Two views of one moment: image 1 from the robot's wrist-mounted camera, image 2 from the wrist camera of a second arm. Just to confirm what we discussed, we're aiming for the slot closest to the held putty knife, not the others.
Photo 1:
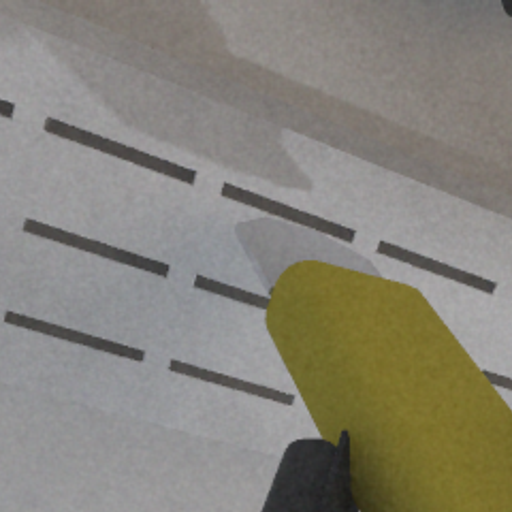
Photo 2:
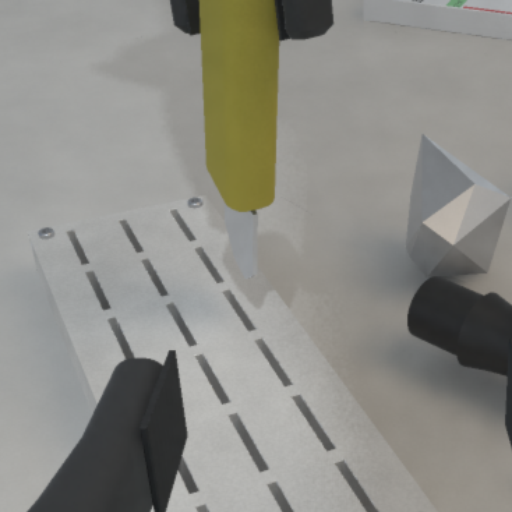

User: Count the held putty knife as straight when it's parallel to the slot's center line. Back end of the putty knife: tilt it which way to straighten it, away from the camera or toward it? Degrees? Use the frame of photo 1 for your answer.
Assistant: Toward the camera, 5°
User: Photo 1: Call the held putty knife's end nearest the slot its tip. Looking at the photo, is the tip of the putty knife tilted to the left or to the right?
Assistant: To the left.
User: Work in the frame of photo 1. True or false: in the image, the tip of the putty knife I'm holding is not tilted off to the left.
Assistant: False
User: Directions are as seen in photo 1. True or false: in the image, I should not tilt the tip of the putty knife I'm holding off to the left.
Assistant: True
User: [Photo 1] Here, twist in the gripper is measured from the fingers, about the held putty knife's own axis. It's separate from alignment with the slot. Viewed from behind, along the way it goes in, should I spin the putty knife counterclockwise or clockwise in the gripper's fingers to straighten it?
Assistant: counterclockwise
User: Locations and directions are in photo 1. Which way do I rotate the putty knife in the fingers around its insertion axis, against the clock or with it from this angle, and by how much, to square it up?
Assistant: Against the clock, 28°
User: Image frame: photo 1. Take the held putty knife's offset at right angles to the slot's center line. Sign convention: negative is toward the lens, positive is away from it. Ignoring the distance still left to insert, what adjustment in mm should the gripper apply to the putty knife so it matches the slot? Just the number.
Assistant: 2.1
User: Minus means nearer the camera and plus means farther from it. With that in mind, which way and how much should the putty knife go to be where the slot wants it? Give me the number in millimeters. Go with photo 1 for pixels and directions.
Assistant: +2.1 mm
